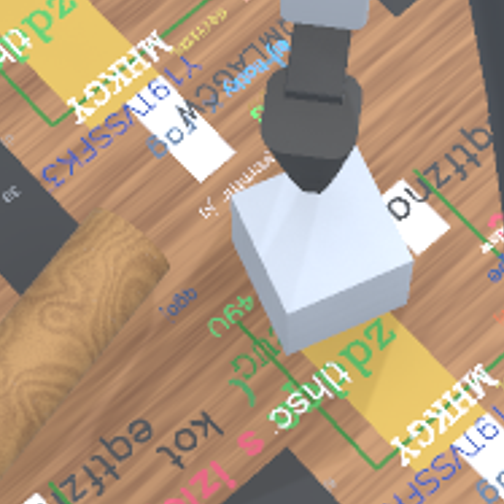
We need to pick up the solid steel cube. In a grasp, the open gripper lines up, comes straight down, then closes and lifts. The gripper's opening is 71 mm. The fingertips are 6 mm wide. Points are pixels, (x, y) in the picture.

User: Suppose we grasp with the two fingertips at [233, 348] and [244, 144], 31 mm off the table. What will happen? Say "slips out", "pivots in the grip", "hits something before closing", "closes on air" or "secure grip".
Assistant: slips out
